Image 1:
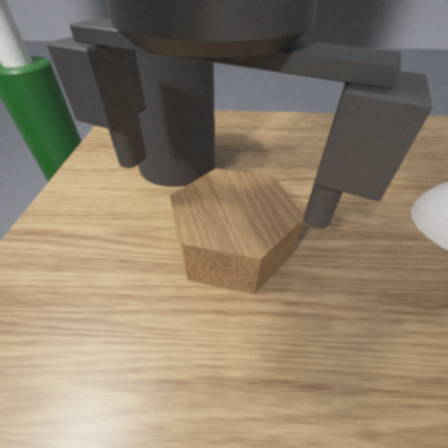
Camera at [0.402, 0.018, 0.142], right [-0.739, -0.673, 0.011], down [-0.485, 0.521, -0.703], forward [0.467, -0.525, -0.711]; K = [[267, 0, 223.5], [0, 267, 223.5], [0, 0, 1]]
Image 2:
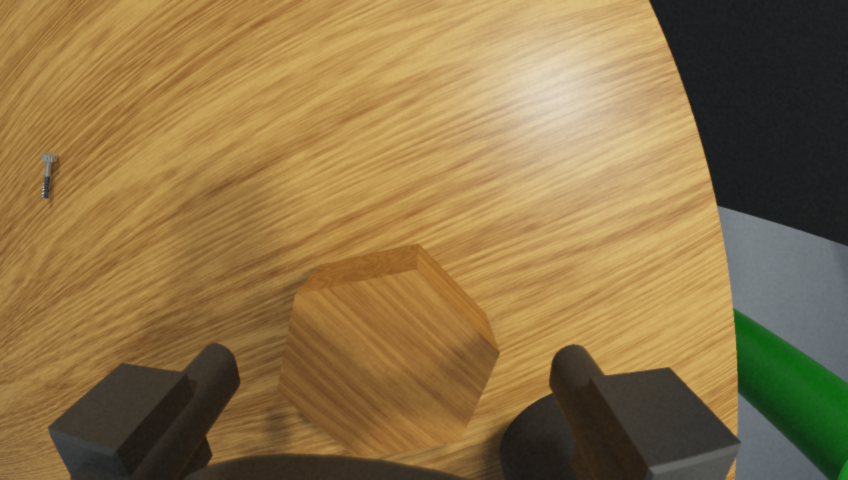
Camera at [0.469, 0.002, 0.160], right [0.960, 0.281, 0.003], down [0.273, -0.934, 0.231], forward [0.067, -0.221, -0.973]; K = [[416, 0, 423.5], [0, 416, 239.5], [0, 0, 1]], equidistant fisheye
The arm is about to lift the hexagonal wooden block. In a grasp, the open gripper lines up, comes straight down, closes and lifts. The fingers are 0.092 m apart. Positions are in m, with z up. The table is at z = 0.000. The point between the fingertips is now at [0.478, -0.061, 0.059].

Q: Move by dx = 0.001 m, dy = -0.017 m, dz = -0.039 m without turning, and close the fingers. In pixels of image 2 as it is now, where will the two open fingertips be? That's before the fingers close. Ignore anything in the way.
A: [274, 353] and [507, 355]

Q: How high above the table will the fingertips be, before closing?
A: 0.020 m

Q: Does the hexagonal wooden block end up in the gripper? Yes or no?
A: Yes
